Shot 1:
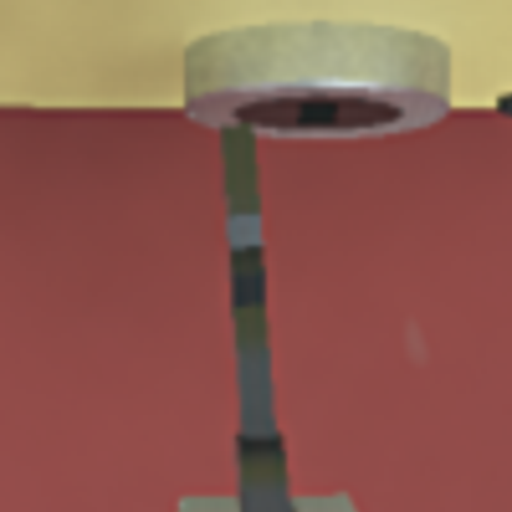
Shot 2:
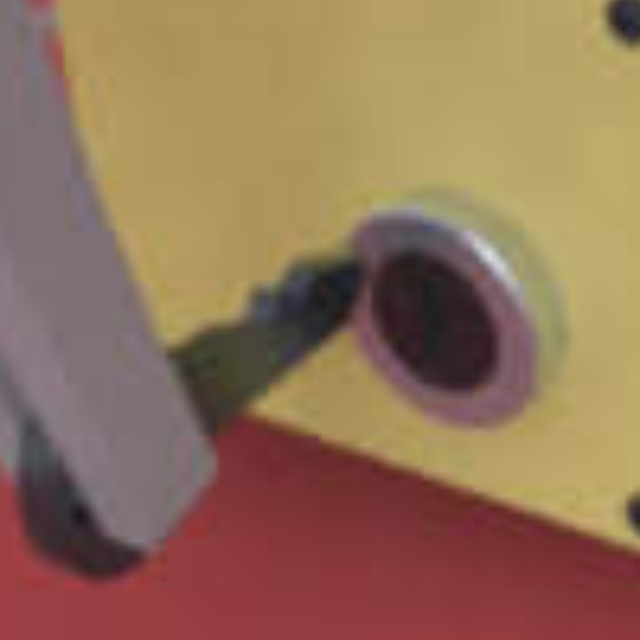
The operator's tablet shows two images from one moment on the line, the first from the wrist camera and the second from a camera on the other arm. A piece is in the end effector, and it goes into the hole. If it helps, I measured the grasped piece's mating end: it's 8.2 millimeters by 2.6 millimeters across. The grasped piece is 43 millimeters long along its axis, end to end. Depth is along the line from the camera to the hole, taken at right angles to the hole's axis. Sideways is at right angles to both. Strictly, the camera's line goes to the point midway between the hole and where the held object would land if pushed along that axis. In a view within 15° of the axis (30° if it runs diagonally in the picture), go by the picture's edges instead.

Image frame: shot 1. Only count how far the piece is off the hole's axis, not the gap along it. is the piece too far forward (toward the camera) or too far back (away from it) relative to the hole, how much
too far forward, 5.4 mm
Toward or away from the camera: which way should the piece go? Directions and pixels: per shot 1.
Away from the camera
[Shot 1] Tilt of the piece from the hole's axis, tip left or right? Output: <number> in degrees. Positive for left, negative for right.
3.7
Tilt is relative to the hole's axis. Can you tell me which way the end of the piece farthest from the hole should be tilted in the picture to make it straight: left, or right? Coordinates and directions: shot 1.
Left
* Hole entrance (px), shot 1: (317, 113)
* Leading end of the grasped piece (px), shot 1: (237, 127)
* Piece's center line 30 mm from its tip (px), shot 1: (261, 500)
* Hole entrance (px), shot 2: (434, 323)
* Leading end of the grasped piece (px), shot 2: (354, 262)
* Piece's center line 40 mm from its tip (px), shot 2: (66, 496)
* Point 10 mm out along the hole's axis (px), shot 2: (366, 373)
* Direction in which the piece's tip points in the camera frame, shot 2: [0.43, -0.56, 0.71]
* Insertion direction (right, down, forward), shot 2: [0.49, -0.52, 0.70]
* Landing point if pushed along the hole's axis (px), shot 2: (369, 252)
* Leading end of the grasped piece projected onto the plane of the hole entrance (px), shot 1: (237, 100)
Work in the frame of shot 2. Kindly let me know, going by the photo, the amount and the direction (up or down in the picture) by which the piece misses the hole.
Up, 8.4 mm
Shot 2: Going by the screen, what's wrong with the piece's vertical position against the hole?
It's high
